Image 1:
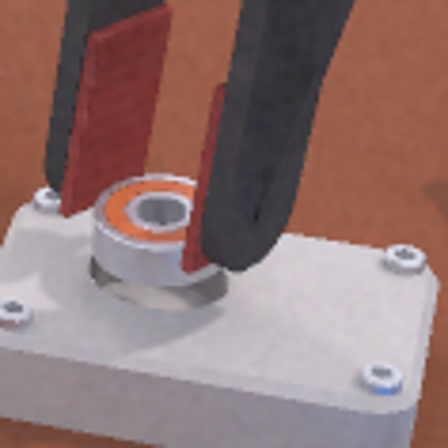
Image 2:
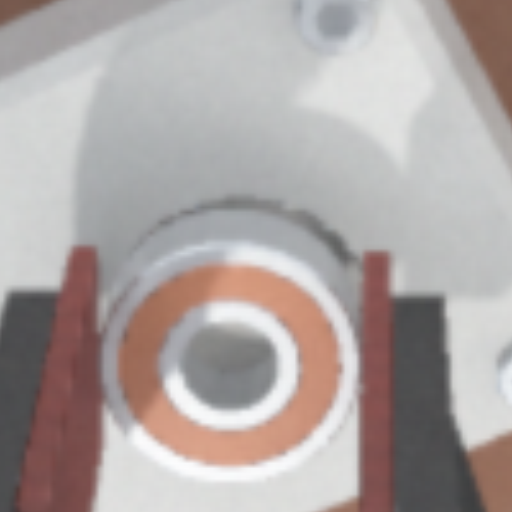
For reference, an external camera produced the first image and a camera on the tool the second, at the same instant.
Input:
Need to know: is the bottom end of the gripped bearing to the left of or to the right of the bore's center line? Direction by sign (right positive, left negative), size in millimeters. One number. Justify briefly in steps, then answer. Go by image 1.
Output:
Leading end at (159, 248), bore at (159, 274)
Gap along the axis ≈ 5.4 mm
Pushed straight in, it lands at (154, 280)
Its miss has a component of 3.9 px left
Scale that way ≈ 6.97 px/mm
Offset = 3.9 / 6.97 = 0.6 mm
=> -0.6
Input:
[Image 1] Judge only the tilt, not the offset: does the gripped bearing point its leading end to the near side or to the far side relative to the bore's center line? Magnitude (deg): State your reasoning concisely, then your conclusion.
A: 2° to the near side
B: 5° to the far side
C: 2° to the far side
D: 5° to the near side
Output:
If it were straight, the gripped bearing would be seen about 61° from end-on
It's seen about 56° from end-on
Its rear end leans 61 - 56 = 5° to the near side, so its leading end points to the far side
=> B
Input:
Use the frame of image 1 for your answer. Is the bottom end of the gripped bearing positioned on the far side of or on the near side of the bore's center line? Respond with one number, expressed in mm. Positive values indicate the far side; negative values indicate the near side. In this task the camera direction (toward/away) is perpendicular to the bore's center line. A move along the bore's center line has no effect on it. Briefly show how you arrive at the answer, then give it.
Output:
Image 1: leading end at (159, 248), bore at (159, 274)
Image 2: leading end at (233, 327), bore at (244, 312)
Let g be the gap along the axis, d the offset away from image 1's camera, and s the offset to the right in image 1
s ≈ -0.6 mm
In image 1 it looks 3.7 mm out along the axis: 0.87 g + 0.49 d = 3.7
In image 2 it looks -0.7 mm across the axis (right is positive): 0.59 d - 0.81 s = -0.7
Solving: g = 5.4 mm, d = -2.0 mm
=> -2.0
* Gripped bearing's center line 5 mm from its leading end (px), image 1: (160, 220)
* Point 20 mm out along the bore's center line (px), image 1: (176, 154)
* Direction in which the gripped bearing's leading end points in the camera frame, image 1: [0.07, 0.81, 0.58]
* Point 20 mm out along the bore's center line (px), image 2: (231, 462)
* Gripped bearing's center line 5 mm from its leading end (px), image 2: (230, 356)
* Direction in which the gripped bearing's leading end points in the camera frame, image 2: [-0.03, -0.26, 0.97]
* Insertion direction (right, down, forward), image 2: [-0.01, -0.37, 0.93]
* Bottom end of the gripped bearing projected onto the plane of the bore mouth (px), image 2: (236, 290)
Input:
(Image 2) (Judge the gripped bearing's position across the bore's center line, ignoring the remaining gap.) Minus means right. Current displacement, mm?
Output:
0.8 mm
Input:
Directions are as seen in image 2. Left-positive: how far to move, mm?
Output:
-0.8 mm
